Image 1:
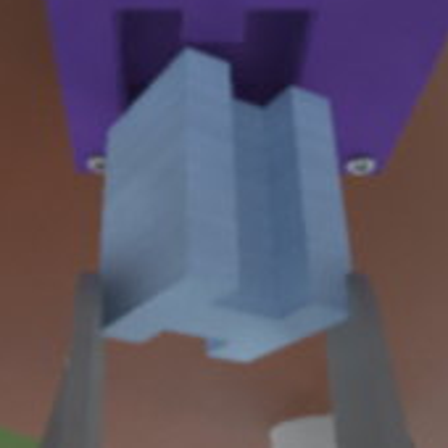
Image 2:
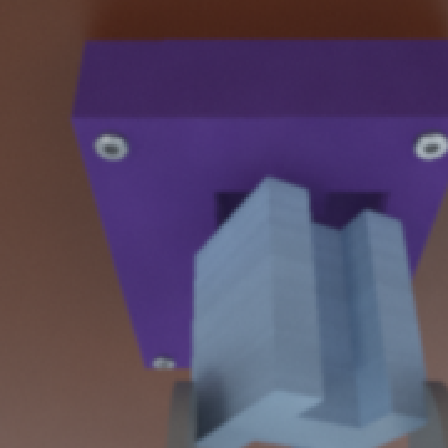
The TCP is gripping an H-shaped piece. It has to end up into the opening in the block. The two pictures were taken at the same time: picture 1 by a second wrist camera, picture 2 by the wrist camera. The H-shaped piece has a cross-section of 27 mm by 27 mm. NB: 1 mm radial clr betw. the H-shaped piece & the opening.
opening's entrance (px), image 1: [209, 71]
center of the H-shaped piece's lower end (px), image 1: [214, 116]
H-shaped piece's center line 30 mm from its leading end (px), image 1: [219, 286]
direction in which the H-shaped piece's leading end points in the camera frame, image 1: [0.01, -0.83, 0.56]
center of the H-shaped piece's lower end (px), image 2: [294, 239]
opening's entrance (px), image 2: [297, 239]
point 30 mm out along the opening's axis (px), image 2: [305, 388]
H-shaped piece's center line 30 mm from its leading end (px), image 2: [304, 398]
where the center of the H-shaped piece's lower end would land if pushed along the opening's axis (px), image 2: [293, 219]
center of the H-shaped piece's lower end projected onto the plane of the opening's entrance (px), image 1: [213, 95]
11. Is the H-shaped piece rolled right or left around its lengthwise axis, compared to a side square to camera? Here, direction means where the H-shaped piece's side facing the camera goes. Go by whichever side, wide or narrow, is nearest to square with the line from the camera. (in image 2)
right
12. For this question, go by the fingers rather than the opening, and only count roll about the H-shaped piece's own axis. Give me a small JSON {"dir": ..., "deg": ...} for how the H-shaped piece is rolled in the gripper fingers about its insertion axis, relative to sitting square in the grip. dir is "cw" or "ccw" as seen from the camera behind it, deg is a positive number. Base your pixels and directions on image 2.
{"dir": "cw", "deg": 29}
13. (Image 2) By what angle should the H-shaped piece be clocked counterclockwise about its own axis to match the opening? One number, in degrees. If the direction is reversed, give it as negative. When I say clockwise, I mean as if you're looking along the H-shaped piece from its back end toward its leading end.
29
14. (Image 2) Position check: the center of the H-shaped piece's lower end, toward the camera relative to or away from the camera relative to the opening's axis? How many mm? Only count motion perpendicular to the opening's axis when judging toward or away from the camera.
toward, 6.9 mm
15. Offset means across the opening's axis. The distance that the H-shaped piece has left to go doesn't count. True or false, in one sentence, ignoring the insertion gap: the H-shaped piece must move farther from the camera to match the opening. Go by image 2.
True, it must move farther from the camera.
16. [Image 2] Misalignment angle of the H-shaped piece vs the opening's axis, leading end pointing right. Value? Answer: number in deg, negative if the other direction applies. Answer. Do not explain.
-1
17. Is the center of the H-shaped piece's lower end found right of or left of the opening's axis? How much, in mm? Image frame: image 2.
left, 0.5 mm
